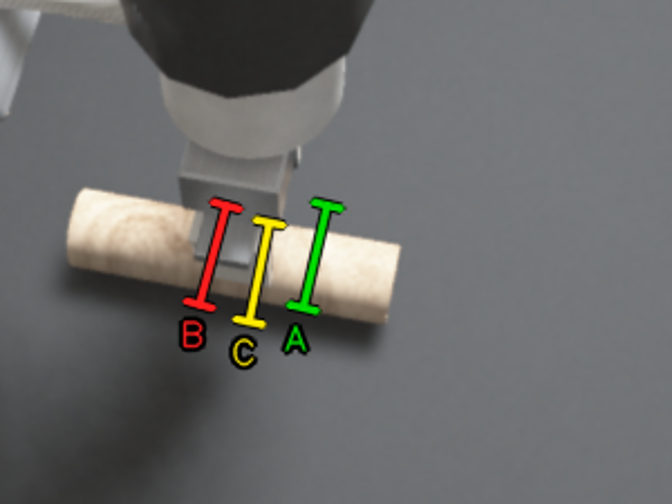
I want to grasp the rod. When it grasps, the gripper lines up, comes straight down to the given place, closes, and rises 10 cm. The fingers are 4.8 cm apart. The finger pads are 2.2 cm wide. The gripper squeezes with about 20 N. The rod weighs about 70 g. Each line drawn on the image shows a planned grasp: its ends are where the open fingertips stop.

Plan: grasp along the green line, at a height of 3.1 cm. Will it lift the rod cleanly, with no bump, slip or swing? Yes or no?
No
